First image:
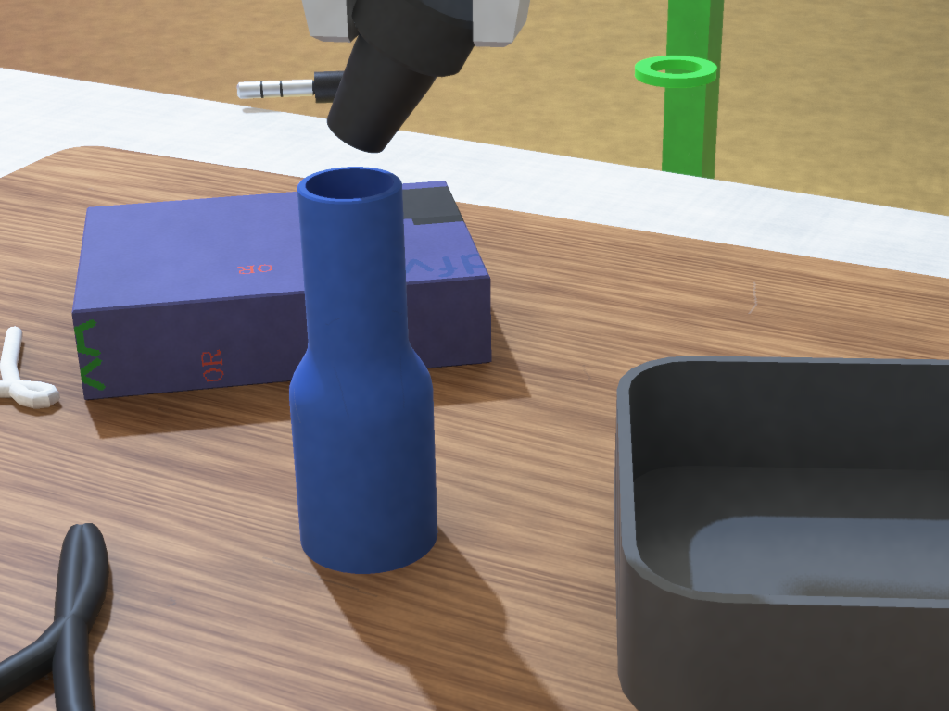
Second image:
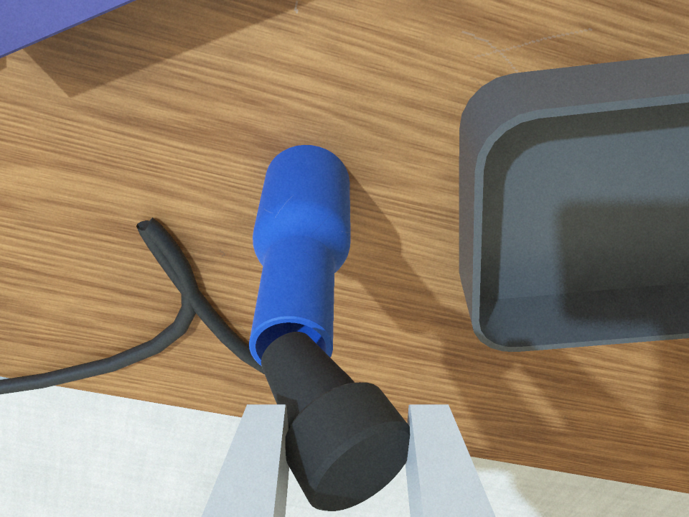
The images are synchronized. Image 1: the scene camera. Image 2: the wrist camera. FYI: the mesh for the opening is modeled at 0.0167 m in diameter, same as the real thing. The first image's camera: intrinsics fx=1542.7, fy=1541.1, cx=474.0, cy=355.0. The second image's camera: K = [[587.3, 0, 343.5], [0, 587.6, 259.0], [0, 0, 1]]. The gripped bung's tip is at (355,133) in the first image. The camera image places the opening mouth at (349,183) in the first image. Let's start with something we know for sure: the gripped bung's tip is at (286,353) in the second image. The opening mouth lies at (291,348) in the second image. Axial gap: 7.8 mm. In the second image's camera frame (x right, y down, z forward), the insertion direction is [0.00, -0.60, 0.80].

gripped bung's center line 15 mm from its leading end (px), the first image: (390,68)
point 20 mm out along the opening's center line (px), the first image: (343,80)
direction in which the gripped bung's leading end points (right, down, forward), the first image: [-0.47, 0.73, 0.50]
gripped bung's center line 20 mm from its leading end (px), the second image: (331,420)
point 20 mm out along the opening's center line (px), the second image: (284,417)
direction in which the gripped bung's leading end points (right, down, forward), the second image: [-0.50, -0.54, 0.68]
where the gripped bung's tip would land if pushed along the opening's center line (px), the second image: (289,329)
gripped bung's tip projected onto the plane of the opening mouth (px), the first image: (357,172)

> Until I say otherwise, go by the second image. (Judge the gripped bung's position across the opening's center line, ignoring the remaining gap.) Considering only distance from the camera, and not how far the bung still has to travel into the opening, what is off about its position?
It is too close to the camera

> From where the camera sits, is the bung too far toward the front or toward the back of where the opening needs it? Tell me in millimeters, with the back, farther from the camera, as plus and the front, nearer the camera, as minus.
-6.3 mm

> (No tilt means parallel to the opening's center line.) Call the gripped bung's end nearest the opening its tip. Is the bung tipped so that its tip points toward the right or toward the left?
Its tip points toward the left.

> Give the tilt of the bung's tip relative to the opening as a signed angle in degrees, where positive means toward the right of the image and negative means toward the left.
-30°

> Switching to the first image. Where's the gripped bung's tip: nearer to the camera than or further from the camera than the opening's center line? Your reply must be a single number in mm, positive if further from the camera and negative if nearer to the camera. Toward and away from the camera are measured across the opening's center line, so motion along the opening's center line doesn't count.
+6.1

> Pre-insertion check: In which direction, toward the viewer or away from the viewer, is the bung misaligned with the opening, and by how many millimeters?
Away from the viewer, 6.1 mm
